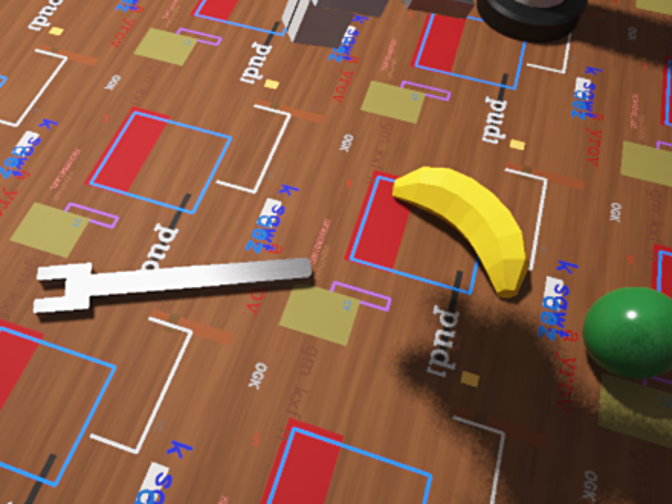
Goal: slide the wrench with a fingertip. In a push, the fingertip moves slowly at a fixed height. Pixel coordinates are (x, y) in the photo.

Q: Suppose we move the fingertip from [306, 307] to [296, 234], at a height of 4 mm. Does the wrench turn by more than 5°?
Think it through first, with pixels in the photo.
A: In the photo, it goes mostly up.
The center of mass is at [163, 282].
The push's line passes right of the center of mass.
Pushing up, right of the center of mass, turns it counterclockwise.
Answer: Yes
